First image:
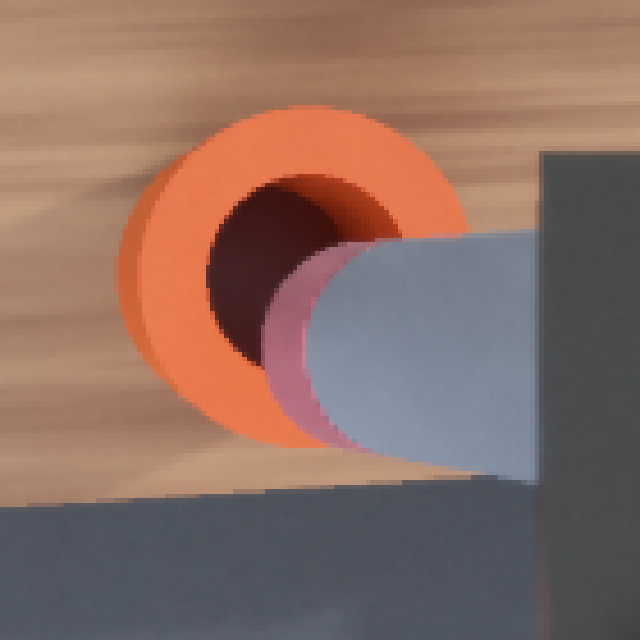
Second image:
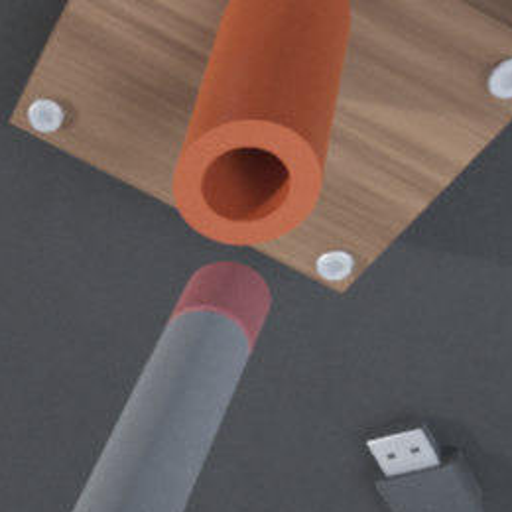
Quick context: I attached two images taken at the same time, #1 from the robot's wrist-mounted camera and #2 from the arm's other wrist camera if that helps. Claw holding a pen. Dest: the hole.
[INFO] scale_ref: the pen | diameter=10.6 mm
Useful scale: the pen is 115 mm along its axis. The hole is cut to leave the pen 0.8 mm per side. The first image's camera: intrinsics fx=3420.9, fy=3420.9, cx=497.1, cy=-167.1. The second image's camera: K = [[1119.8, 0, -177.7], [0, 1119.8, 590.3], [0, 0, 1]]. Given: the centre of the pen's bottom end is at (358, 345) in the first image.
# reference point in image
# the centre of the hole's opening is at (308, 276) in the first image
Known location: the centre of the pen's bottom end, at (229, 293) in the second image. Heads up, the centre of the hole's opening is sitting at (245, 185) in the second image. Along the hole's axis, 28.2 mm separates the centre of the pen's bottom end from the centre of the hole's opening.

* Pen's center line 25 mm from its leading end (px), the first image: (486, 351)
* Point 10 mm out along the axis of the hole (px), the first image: (323, 277)
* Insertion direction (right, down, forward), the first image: [-0.14, 0.12, 0.98]
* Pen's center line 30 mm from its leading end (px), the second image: (159, 444)
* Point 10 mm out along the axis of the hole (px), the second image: (234, 227)
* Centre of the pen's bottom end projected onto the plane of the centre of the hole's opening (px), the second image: (259, 167)
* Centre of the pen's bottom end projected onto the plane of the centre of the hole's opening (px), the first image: (311, 334)
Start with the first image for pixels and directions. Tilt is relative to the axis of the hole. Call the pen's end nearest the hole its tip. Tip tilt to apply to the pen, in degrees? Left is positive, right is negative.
-7°
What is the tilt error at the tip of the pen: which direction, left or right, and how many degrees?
Left, 7°
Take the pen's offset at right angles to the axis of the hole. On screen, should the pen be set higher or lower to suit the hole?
higher
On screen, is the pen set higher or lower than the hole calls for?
lower
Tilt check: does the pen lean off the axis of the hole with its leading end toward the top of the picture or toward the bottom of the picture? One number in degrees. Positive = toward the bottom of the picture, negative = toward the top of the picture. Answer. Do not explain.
1
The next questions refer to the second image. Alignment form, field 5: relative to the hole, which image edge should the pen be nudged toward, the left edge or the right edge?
Left edge
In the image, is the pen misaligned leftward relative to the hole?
No
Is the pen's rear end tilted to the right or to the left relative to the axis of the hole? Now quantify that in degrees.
Left, 7 degrees
